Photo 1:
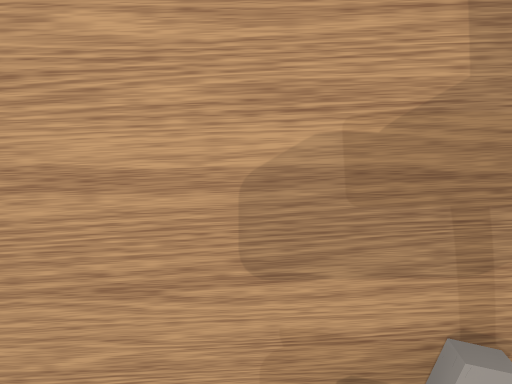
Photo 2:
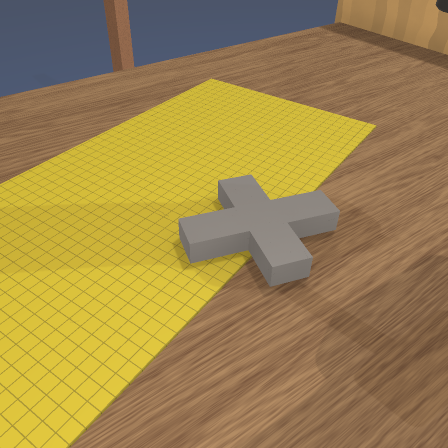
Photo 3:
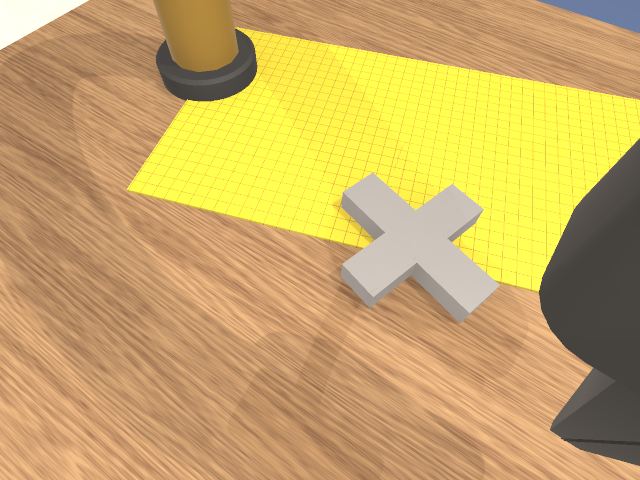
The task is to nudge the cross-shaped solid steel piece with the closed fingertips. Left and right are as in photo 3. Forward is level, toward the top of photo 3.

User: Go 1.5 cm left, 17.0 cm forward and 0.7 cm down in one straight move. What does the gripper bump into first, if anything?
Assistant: Nothing
